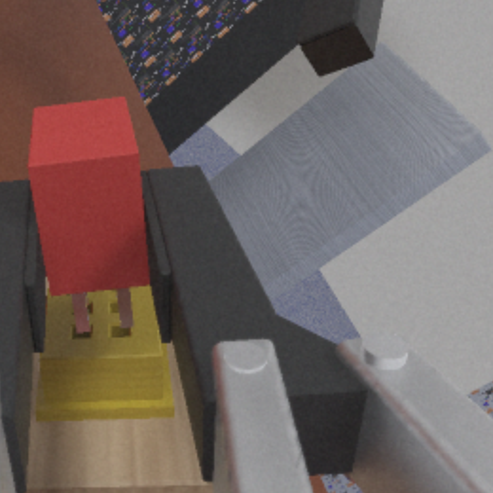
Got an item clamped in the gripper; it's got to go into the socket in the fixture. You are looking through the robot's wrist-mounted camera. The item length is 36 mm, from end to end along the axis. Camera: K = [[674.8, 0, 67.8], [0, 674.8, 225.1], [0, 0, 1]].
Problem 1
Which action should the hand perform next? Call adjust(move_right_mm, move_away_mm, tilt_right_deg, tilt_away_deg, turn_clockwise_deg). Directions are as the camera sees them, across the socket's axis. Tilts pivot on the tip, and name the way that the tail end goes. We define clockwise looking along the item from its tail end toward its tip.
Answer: adjust(-0.6, 11.9, 2, 0, 3)
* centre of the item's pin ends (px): (102, 299)
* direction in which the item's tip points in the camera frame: [0.13, 0.86, 0.50]

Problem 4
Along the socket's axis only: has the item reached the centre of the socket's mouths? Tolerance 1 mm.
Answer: no
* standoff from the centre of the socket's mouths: 11 mm
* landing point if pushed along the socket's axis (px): (106, 342)
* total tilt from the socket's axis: 2.4°
